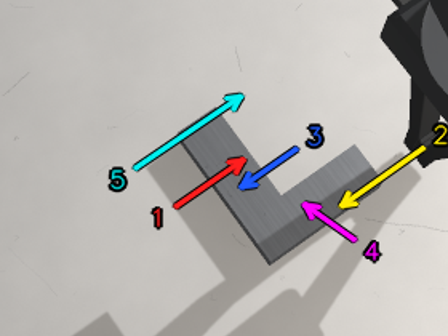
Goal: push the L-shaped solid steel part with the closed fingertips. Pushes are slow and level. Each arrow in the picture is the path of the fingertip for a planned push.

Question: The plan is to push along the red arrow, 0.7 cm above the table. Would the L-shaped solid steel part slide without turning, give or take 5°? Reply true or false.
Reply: false
